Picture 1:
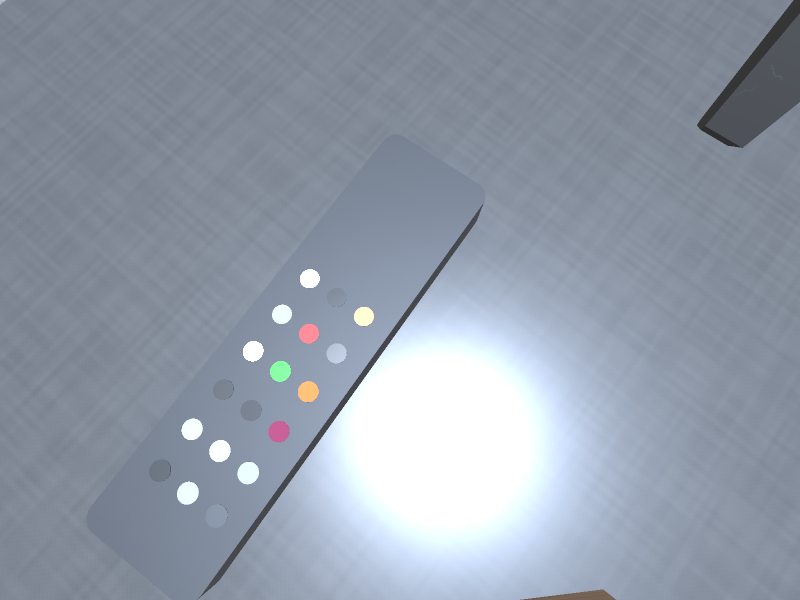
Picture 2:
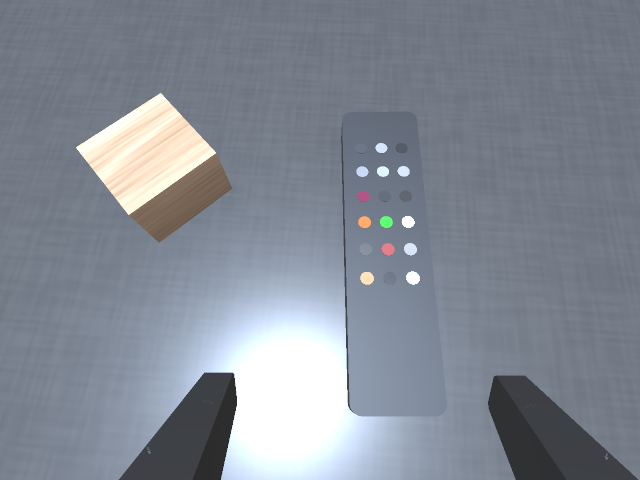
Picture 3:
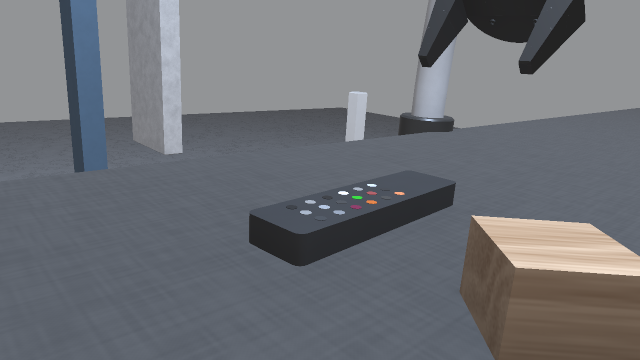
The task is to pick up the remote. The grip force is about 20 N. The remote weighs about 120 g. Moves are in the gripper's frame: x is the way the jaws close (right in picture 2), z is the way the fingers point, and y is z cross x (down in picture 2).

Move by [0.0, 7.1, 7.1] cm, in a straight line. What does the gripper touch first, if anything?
The remote

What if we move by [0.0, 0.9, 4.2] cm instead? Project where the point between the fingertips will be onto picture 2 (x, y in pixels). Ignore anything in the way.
[352, 322]

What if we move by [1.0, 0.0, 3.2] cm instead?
[385, 318]

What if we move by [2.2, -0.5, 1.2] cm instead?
[435, 347]
